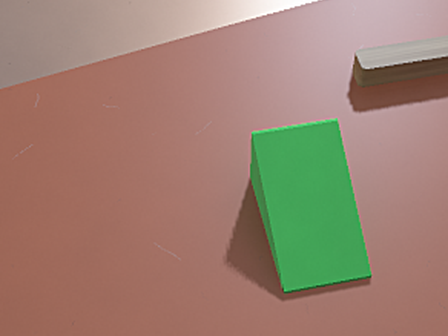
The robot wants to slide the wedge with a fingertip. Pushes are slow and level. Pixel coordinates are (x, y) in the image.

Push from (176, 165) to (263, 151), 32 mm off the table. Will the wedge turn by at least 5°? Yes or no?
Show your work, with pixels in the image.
In the image, it goes mostly right.
The center of mass is at (304, 194). Projected to the push's height, it's at (306, 176).
The push's line passes above the center of mass.
Pushing right, above the center of mass, turns it clockwise.
Answer: Yes
